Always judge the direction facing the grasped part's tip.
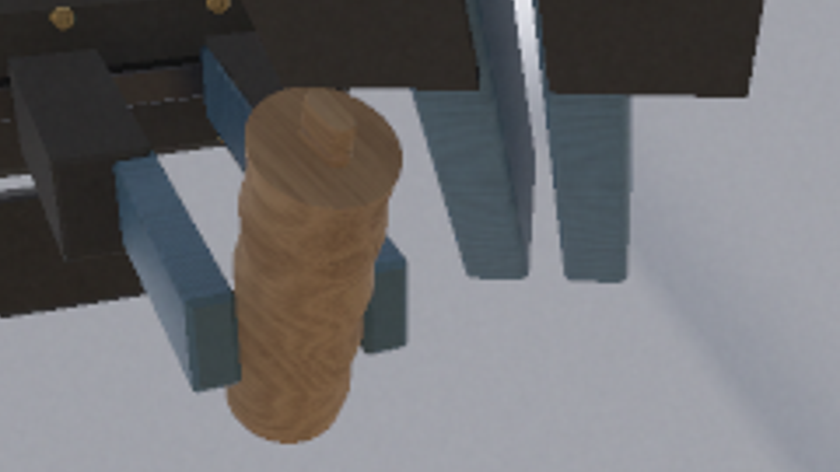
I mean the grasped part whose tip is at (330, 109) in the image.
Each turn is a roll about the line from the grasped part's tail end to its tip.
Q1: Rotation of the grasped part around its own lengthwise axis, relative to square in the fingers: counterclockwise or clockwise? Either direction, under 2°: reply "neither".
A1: counterclockwise

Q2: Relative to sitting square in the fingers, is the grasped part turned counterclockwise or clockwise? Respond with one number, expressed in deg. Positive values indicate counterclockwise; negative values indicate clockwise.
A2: 22
